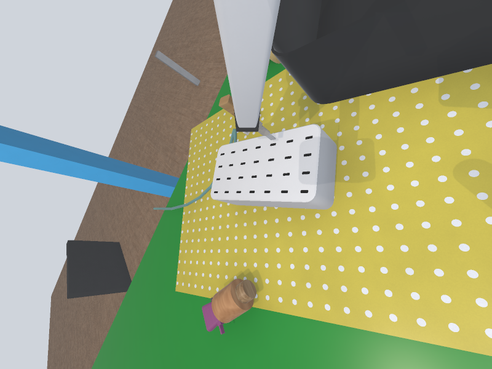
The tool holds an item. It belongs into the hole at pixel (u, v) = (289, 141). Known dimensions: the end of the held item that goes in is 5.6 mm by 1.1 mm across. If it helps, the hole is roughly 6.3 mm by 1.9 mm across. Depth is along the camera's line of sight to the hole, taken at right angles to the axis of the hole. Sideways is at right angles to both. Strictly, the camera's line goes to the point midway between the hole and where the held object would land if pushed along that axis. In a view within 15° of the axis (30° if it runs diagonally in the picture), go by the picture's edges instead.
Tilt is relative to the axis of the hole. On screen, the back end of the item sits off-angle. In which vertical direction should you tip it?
Down

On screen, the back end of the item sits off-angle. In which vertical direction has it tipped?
Up

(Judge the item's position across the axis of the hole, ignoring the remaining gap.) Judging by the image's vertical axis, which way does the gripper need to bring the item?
Up

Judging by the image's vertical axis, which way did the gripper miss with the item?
Down

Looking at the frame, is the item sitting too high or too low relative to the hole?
Too low

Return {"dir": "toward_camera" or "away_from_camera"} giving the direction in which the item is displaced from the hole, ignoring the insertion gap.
{"dir": "away_from_camera"}

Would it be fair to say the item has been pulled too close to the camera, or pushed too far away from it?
pushed

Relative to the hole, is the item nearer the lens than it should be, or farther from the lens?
Farther
